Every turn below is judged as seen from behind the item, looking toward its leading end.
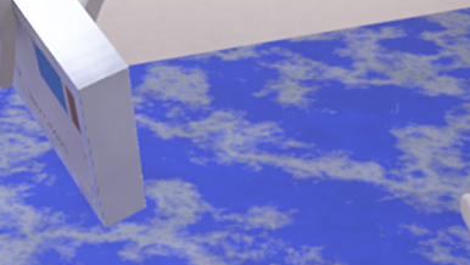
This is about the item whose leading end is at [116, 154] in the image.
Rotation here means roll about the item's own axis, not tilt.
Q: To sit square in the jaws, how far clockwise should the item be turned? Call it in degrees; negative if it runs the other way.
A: -15
